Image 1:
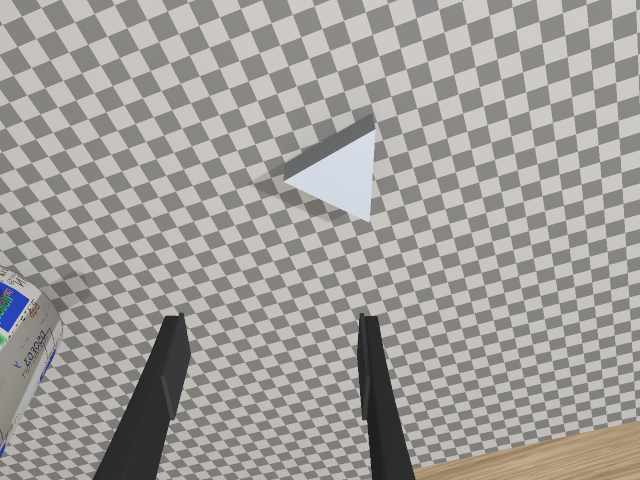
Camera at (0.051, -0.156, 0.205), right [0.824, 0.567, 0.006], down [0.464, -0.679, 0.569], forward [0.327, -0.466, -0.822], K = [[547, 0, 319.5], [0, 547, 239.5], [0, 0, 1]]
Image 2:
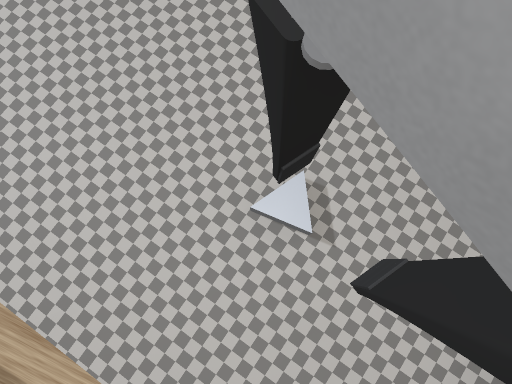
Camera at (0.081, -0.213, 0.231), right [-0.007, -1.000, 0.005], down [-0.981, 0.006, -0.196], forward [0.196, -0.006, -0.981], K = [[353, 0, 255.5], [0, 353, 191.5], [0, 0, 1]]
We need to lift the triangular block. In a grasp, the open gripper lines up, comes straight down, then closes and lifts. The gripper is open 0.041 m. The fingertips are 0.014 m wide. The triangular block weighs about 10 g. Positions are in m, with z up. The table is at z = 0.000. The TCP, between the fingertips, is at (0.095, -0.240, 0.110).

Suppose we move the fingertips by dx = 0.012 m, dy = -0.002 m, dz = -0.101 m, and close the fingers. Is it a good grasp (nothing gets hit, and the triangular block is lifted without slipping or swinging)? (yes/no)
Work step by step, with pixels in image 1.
Open fingertips: (261, 170) and (363, 170)
Their height above the table: 0.009 m
Way in: a finger hits the triangular block at (368, 162).
Answer: no

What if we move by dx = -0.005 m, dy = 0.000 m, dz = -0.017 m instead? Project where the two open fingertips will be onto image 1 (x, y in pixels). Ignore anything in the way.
(184, 280) and (339, 280)

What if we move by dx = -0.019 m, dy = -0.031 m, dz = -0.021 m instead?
(94, 319) and (237, 319)

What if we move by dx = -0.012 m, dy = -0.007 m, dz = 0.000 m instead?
(129, 332) and (300, 332)
